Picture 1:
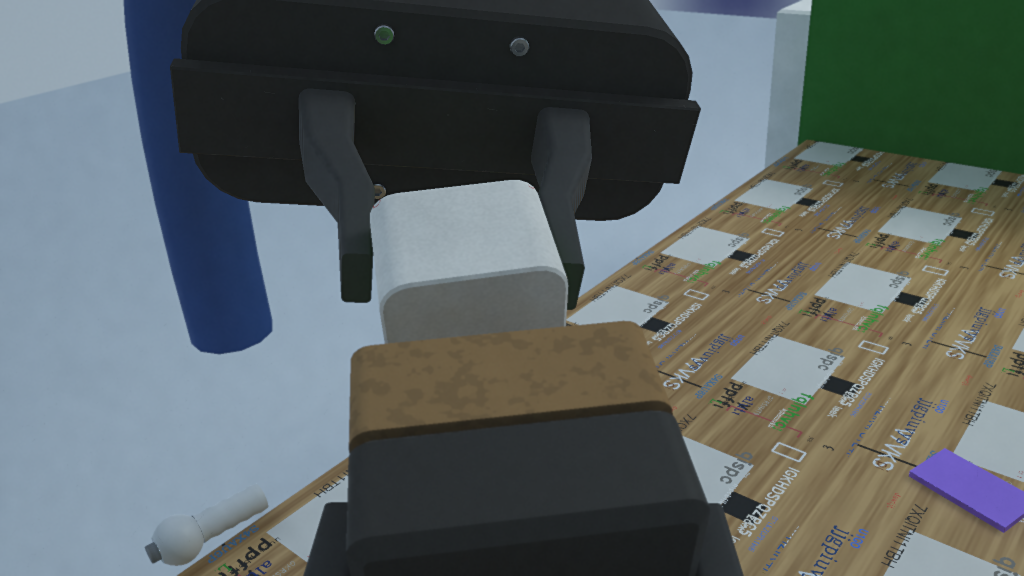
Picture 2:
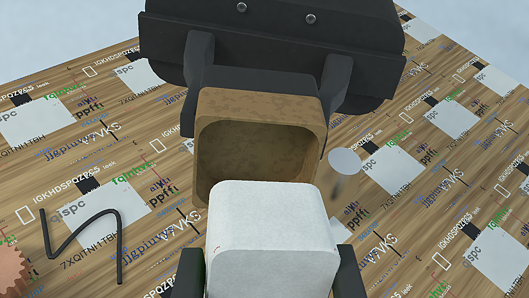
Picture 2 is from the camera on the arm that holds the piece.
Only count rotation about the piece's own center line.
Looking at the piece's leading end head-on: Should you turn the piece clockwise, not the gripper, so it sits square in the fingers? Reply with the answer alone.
Yes

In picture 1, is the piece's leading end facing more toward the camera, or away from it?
Toward

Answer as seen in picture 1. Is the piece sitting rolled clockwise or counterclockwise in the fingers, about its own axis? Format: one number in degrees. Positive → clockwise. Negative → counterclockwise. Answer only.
-9

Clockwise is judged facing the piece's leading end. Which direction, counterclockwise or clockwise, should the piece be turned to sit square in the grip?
Clockwise
